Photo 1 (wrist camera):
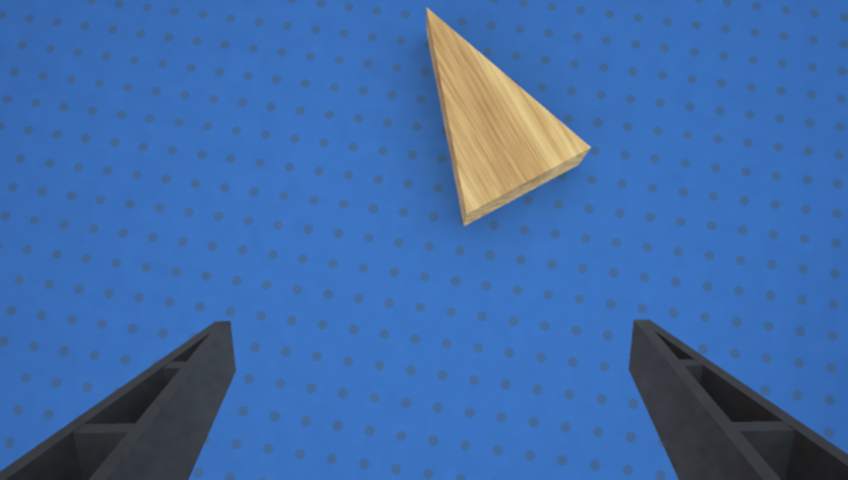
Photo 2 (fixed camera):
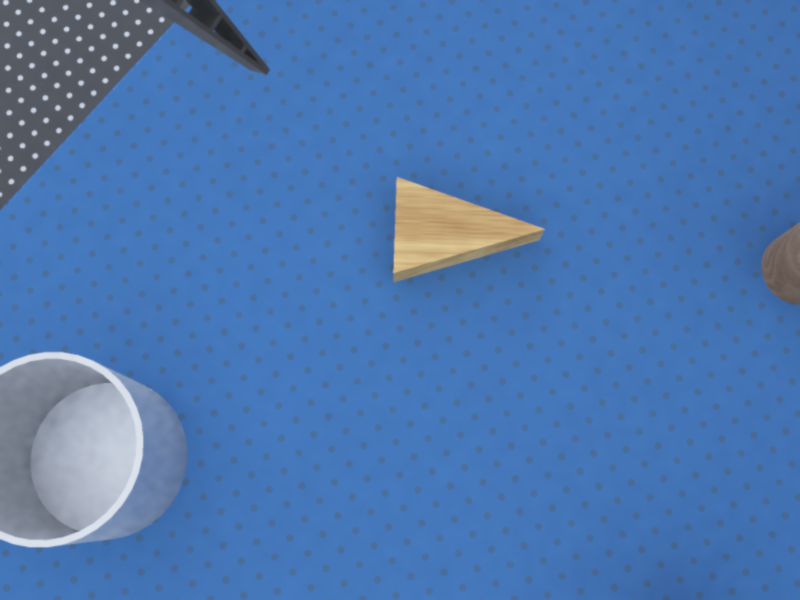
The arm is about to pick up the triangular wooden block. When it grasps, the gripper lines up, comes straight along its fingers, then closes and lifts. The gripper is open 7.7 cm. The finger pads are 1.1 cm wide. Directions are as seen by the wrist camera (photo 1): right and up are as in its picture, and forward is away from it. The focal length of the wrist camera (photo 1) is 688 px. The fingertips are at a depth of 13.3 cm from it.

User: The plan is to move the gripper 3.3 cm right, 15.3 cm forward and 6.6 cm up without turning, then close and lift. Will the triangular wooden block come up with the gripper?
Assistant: Yes

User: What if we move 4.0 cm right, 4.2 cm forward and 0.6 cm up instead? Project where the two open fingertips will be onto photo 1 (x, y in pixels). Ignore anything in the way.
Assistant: (433, 296) and (737, 295)

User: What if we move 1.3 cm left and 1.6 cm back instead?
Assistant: (127, 361) and (580, 359)

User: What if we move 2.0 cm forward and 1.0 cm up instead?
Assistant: (258, 289) and (603, 287)

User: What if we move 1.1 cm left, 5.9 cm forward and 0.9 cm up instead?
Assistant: (253, 281) and (528, 279)

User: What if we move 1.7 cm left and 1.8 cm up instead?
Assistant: (147, 254) and (544, 252)

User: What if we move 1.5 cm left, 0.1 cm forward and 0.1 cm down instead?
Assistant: (159, 349) and (553, 348)

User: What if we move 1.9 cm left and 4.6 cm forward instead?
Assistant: (207, 319) and (503, 317)
